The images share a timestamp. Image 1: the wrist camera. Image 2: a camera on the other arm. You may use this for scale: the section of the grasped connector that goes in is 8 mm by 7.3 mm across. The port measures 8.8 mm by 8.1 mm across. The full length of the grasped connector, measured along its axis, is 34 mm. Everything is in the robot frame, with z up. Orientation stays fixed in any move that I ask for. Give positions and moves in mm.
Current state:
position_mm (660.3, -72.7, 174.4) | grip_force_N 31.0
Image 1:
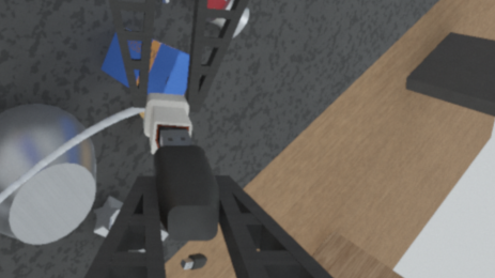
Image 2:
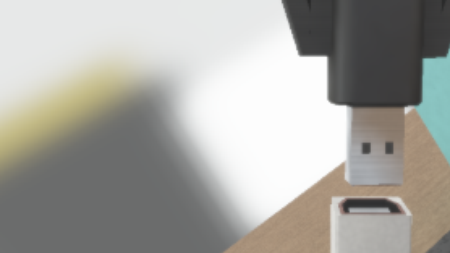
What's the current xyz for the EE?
(660.3, -72.7, 174.4)
